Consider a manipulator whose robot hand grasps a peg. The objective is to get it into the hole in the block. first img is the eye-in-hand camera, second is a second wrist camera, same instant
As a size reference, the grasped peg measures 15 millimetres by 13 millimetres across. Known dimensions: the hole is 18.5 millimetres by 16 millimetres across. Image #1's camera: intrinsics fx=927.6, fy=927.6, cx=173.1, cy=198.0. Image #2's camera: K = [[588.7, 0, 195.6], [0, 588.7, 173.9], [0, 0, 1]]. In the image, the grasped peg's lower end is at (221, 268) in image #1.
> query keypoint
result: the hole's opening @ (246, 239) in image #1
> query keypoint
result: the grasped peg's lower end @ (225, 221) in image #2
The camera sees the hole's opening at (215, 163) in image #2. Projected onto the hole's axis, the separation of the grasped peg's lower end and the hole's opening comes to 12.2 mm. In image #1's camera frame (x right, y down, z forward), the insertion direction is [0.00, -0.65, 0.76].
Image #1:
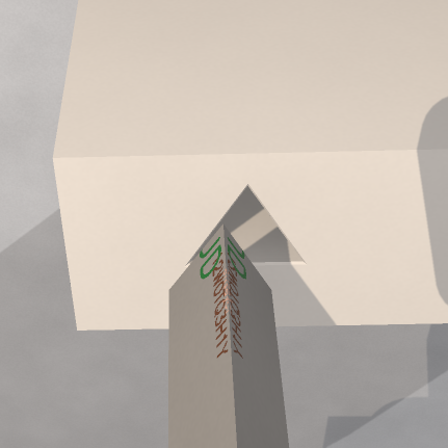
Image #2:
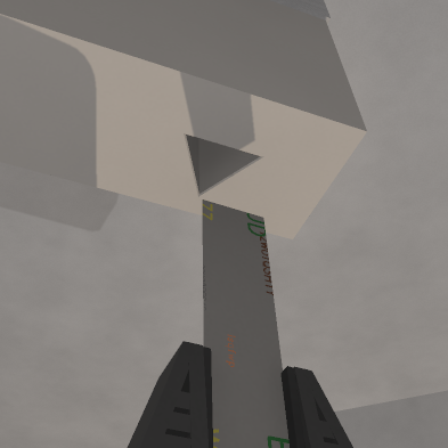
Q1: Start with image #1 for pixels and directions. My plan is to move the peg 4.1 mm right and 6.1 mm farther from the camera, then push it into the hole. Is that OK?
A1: Yes. It's already straight, so go ahead.
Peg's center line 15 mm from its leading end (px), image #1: (225, 349)
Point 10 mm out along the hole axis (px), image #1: (250, 285)
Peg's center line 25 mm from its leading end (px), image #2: (230, 312)
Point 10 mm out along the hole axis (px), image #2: (216, 191)
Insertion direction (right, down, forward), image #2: [0.00, -0.65, 0.76]
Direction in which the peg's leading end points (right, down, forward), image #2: [0.00, -0.65, 0.76]
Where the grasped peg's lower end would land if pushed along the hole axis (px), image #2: (223, 185)
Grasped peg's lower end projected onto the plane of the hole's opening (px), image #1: (218, 212)

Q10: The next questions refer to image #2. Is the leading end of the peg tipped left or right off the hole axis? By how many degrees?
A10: 0°
